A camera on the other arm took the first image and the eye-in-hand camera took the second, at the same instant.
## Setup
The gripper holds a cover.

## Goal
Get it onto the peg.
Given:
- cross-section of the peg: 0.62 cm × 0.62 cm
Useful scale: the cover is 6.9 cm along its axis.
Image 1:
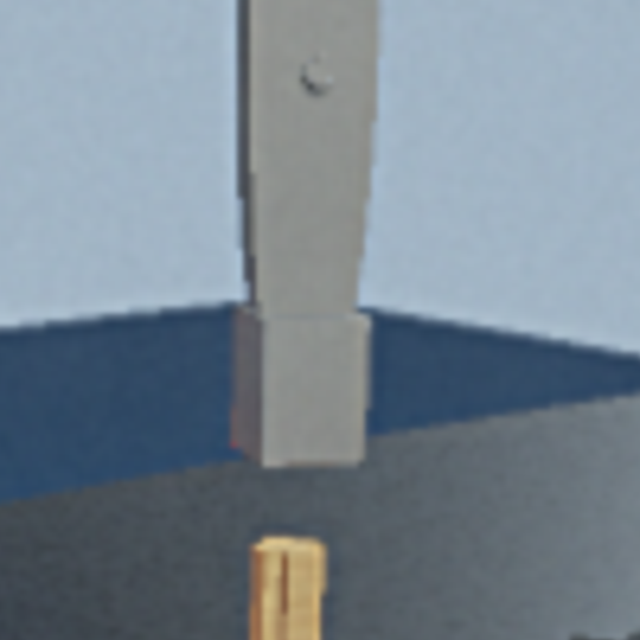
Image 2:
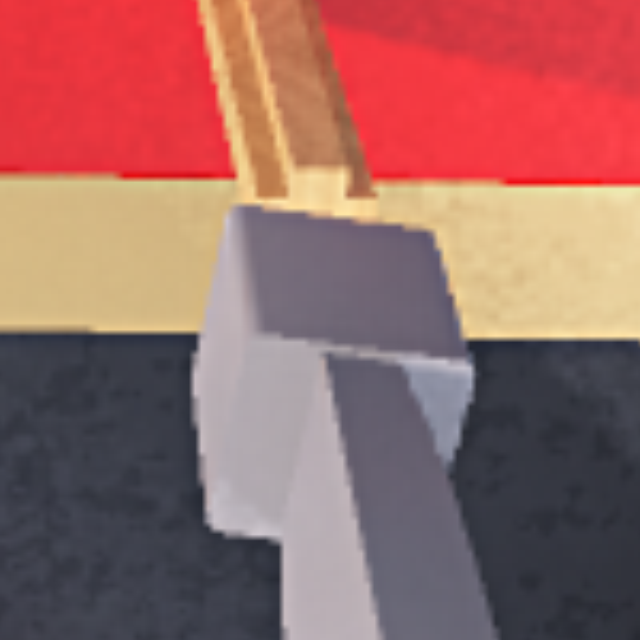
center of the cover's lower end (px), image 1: (296, 454)
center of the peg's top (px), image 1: (287, 545)
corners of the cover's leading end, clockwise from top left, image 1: (229, 444), (329, 440), (366, 465), (261, 469)
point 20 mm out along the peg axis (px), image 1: (292, 342)
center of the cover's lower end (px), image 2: (311, 307)
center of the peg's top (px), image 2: (315, 224)
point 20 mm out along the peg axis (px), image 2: (366, 414)
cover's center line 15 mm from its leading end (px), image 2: (341, 460)
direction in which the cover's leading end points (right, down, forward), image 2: [0.05, -0.52, 0.85]
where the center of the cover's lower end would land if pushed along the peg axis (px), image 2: (290, 225)
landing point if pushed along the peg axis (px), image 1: (294, 548)
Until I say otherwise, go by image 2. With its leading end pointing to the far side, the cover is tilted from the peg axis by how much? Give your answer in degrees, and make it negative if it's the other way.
1
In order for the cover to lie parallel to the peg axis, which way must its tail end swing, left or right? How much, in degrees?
1 deg right
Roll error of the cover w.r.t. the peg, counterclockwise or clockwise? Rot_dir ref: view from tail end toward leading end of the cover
clockwise
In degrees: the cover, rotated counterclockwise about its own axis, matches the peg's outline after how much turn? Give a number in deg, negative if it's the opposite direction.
7
